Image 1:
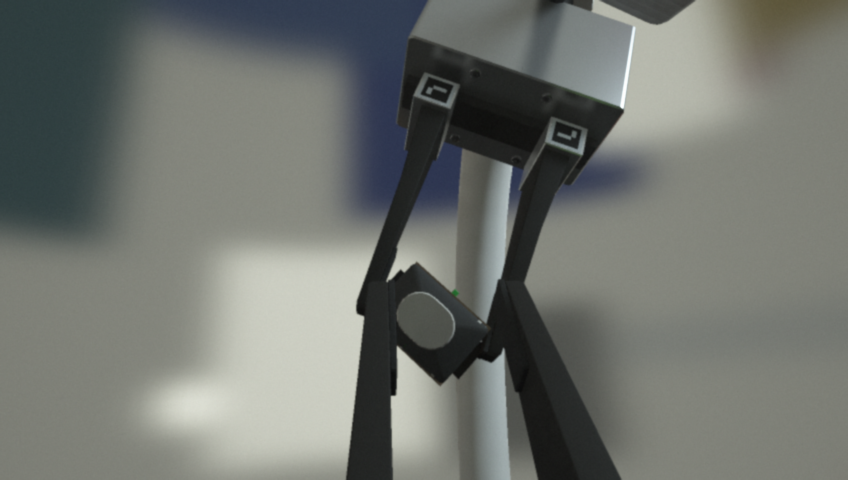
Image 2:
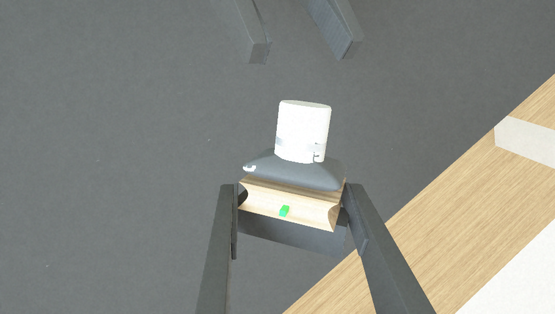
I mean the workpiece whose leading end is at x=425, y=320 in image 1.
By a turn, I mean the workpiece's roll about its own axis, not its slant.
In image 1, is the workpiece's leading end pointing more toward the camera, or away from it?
toward
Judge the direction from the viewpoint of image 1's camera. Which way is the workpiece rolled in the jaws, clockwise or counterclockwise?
clockwise
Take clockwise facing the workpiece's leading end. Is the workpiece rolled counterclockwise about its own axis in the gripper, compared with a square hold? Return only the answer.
no
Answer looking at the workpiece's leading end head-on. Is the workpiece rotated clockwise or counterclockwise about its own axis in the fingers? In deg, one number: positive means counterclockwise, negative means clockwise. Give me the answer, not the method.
-23
